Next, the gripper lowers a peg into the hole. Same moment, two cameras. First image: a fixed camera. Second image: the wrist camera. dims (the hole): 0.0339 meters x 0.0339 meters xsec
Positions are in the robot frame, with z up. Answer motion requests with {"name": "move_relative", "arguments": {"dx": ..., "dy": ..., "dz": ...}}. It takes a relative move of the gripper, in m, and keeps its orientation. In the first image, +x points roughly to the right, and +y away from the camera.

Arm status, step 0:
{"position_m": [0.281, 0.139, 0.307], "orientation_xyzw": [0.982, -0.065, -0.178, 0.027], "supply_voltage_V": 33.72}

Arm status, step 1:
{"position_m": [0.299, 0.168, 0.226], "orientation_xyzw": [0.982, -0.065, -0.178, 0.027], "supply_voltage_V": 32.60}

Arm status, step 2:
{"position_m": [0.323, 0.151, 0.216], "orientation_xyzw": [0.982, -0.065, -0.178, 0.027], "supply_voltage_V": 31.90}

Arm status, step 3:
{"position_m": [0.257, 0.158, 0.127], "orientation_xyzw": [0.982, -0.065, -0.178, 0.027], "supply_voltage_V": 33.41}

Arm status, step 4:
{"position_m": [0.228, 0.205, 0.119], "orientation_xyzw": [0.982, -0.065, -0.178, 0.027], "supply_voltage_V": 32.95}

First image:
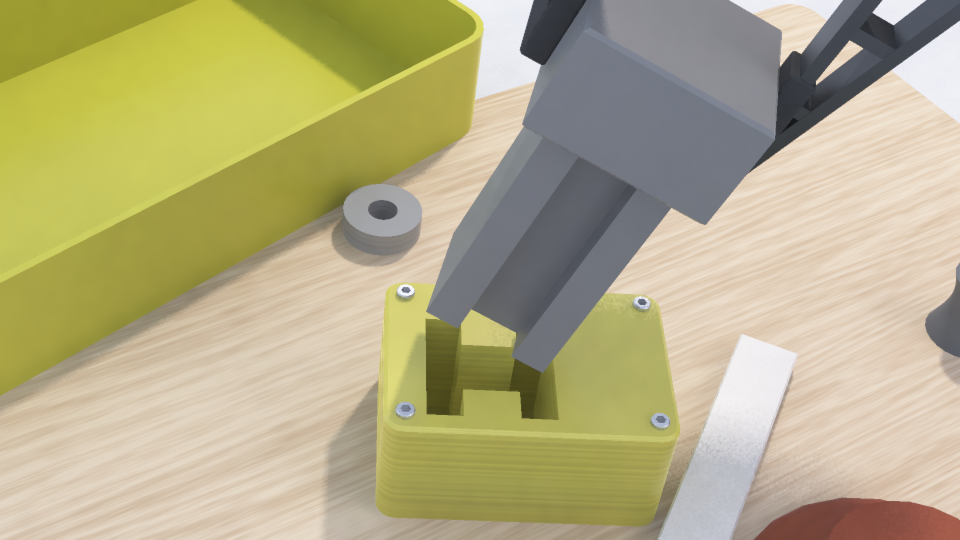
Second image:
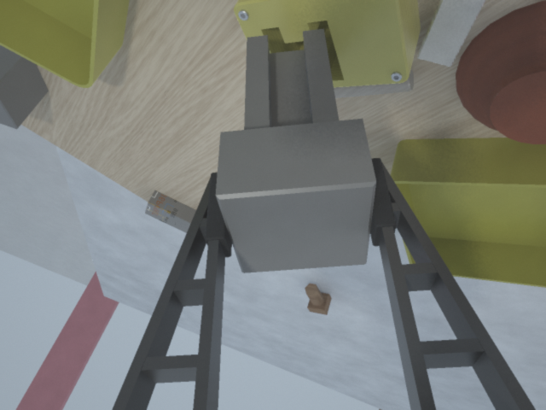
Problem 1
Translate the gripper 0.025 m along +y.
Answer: {"name": "move_relative", "arguments": {"dx": 0.000, "dy": 0.025, "dz": 0.000}}
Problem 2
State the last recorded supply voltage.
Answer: 32.95 V
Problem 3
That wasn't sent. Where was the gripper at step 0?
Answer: [0.281, 0.139, 0.307]
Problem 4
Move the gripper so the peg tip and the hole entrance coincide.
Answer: {"name": "move_relative", "arguments": {"dx": 0.001, "dy": -0.007, "dz": -0.017}}
